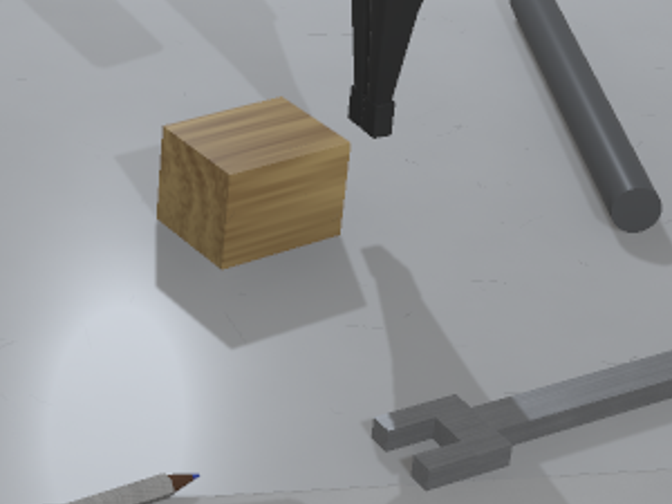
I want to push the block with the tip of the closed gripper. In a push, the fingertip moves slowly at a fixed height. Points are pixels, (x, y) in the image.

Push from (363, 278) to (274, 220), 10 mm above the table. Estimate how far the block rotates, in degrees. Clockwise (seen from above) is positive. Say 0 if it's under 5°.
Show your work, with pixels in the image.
In the image, it goes mostly left.
The center of mass is at (252, 181). Projected to the push's height, it's at (250, 204).
The push's line passes through the center of mass.
Pushing left, through the center of mass, slides it with almost no turn.
Answer: 0
